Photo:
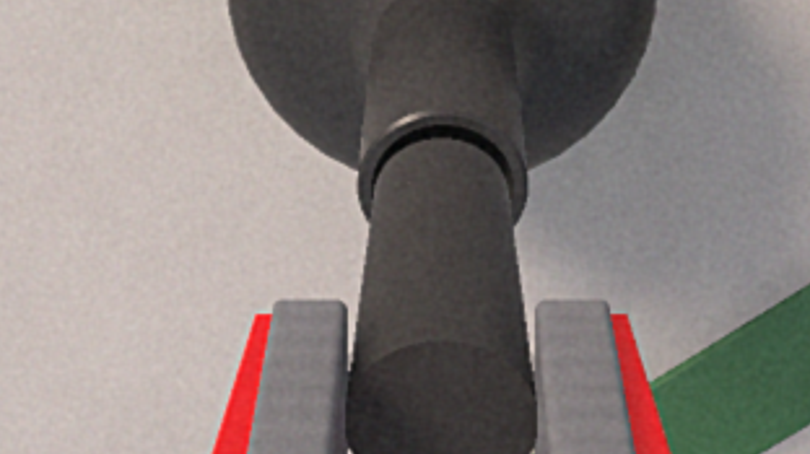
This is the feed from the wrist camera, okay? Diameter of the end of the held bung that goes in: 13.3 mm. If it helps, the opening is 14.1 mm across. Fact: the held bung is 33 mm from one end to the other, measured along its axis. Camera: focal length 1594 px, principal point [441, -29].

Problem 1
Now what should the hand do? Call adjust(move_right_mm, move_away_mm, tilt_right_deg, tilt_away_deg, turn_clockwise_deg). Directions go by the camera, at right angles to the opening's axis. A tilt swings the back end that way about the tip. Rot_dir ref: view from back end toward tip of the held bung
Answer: adjust(0.1, 4.0, 0, 0, 0)
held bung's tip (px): [441, 199]
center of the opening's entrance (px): [442, 189]
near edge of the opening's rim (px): [442, 124]
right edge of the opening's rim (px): [514, 189]
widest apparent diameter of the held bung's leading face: 135 px
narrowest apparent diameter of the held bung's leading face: 119 px
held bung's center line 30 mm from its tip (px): [441, 395]
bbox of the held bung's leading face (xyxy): [373, 138, 508, 258]
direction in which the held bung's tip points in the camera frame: [0.00, -0.35, 0.94]
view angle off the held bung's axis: 29 degrees
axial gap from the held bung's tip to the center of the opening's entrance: 9.4 mm
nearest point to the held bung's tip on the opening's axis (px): [442, 237]
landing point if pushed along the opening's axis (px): [441, 152]
